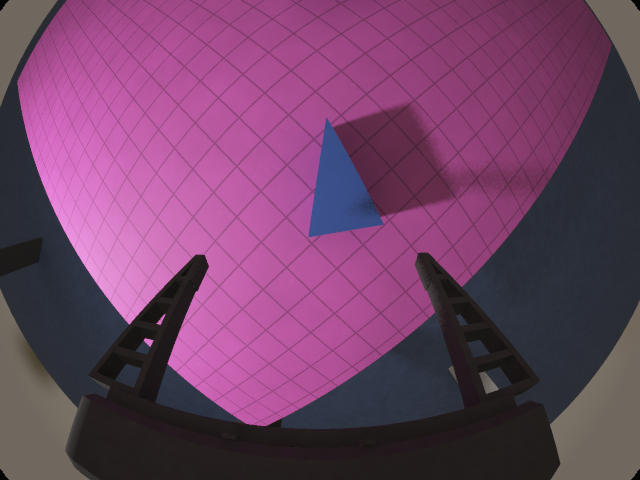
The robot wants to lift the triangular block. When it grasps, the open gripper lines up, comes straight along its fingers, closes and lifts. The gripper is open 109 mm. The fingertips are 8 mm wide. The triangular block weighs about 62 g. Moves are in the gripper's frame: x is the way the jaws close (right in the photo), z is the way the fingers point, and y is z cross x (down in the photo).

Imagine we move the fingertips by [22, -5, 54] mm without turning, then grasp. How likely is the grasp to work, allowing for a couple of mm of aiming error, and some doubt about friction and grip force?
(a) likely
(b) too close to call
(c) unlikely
b
